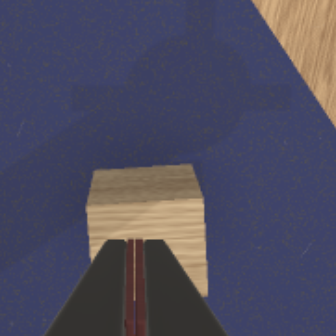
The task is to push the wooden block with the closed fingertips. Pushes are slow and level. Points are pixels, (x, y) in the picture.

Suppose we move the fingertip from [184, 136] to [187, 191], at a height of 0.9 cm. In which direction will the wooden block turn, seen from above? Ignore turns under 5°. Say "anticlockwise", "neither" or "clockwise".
clockwise
